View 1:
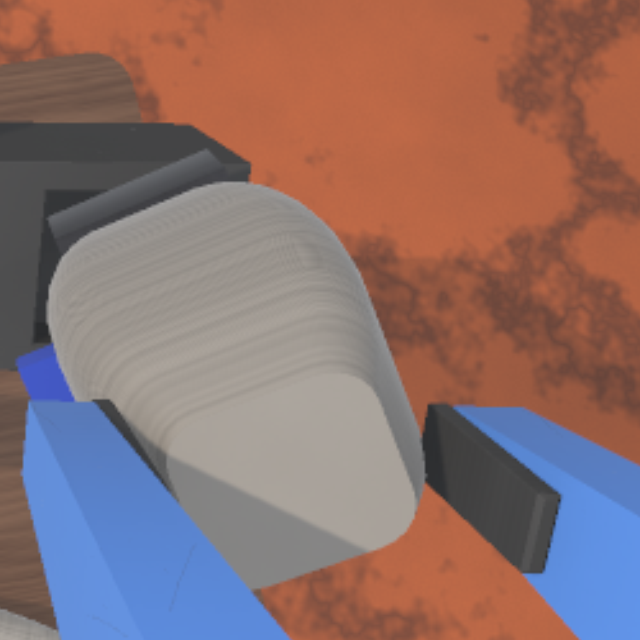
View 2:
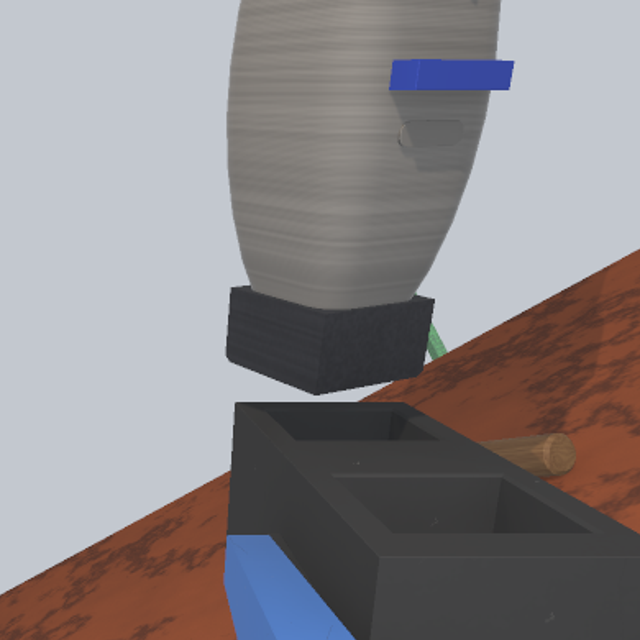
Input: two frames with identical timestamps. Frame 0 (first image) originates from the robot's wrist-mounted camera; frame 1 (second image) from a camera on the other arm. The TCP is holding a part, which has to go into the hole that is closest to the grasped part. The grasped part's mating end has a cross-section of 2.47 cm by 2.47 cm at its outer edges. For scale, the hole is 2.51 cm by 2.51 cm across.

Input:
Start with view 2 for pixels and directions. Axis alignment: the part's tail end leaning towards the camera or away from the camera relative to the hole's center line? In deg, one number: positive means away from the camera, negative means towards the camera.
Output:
-6
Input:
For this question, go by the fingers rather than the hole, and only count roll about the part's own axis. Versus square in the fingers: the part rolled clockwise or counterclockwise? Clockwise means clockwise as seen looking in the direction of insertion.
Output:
counterclockwise
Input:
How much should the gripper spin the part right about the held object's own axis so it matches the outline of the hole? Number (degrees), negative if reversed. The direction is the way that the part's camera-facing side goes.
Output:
-27
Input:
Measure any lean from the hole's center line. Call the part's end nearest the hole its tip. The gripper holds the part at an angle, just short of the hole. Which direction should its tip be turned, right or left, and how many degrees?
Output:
Right, 2 degrees
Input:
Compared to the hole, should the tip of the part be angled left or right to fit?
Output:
Right.
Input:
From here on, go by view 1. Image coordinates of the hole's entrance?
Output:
(120, 270)
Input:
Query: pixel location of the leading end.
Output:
(155, 254)
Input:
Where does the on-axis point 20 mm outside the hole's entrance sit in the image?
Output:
(154, 309)
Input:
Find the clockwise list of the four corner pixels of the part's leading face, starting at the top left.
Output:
(51, 217), (202, 152), (258, 291), (109, 351)
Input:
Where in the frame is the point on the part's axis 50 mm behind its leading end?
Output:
(221, 367)
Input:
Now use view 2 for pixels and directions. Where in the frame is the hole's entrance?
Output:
(348, 422)
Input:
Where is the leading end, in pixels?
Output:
(320, 369)
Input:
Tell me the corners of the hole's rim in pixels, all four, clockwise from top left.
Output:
(265, 408), (391, 408), (444, 439), (298, 439)
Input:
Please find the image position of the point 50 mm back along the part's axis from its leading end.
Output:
(356, 69)
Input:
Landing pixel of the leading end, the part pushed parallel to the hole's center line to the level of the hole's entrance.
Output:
(315, 420)
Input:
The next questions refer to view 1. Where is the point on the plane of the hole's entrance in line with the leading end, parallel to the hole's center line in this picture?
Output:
(138, 237)
